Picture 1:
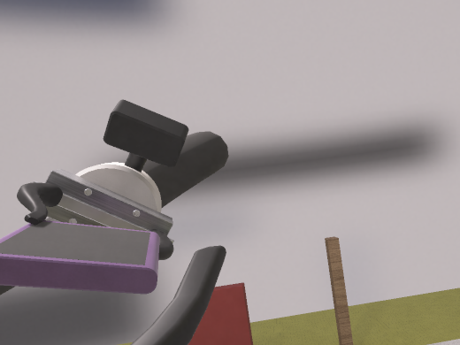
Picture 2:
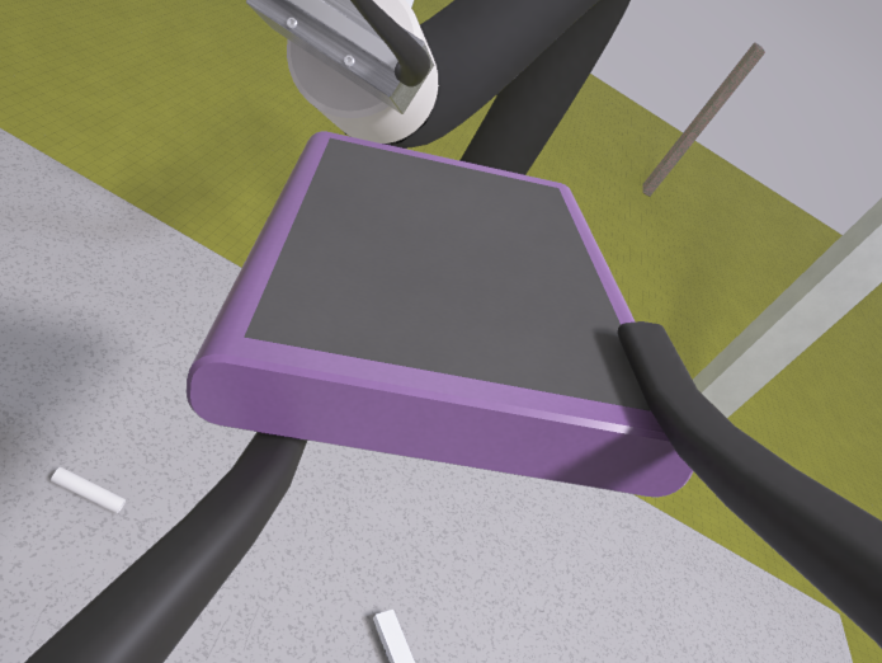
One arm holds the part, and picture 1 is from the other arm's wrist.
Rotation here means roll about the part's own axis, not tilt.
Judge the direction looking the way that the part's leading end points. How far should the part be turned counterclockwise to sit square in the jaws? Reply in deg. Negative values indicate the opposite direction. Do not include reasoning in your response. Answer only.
18
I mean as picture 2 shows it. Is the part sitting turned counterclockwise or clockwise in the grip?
clockwise
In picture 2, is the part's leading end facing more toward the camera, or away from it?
away
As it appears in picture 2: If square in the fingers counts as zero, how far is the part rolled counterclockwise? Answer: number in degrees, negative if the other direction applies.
-18
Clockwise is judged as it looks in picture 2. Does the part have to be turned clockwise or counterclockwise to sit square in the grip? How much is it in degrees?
18 deg counterclockwise
